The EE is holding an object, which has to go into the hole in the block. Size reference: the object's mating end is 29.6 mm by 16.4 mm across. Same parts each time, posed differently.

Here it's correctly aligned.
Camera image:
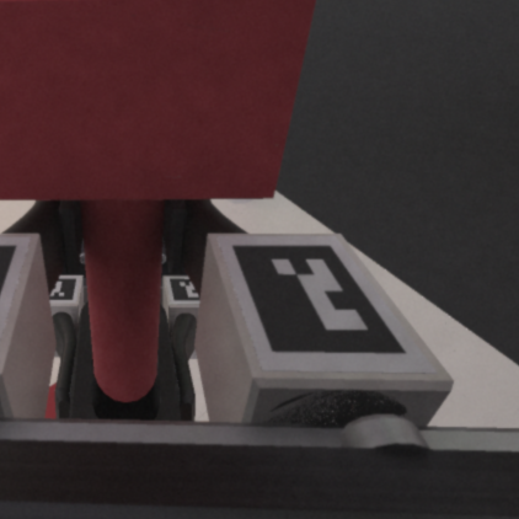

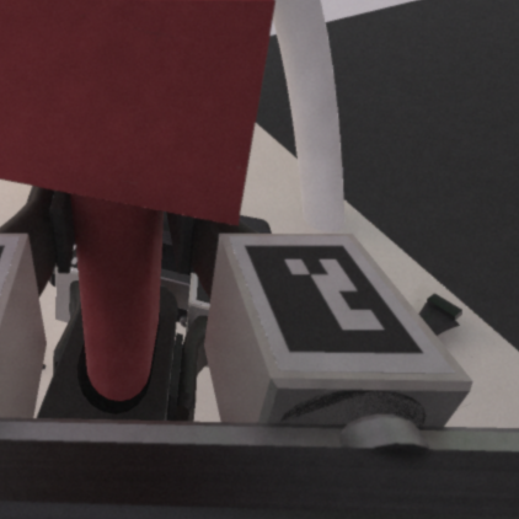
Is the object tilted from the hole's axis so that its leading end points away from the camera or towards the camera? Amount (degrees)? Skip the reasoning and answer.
0°

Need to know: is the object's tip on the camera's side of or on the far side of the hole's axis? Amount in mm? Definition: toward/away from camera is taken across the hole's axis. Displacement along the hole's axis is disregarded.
0 mm

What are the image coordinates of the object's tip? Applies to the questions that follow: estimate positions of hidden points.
(125, 337)

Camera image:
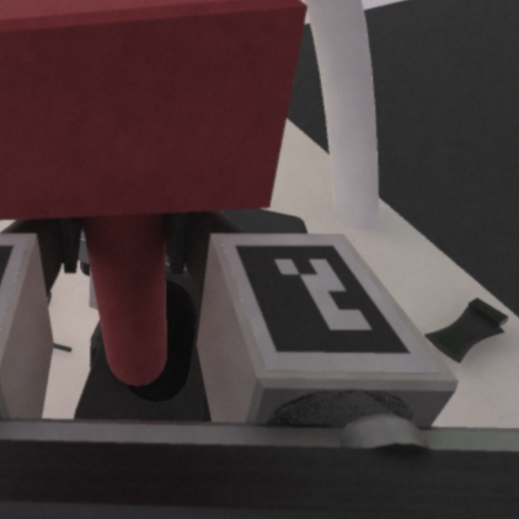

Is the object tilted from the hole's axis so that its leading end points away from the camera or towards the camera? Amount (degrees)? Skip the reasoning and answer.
Away, 3°

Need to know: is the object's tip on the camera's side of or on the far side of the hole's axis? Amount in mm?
Far side, 1 mm

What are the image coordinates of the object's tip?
(135, 323)
